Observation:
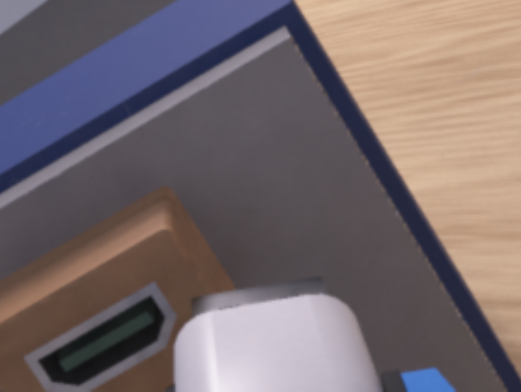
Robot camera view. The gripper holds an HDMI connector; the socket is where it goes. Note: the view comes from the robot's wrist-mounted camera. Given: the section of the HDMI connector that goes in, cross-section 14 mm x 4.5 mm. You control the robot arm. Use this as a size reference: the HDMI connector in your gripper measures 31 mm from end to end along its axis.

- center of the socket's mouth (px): (105, 345)
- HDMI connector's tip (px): (259, 305)
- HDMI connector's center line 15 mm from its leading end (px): (273, 381)
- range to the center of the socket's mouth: 12.7 cm
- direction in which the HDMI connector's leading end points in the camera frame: [-0.02, -0.16, 0.99]
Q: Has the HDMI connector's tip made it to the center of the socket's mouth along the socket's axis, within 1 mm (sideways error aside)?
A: yes
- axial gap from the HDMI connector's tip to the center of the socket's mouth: 0 mm
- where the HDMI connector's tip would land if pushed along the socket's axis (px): (259, 304)
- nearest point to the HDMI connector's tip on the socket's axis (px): (105, 346)
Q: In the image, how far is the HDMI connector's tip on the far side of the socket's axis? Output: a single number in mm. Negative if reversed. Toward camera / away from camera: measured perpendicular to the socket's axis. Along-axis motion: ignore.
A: -4
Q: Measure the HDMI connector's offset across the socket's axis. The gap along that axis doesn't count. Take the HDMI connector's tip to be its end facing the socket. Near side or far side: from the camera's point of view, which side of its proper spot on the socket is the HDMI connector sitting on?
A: Near side
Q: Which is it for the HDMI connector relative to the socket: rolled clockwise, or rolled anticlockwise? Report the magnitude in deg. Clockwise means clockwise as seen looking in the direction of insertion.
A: clockwise, 22°
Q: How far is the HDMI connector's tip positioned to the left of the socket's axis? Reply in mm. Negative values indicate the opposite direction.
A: -17
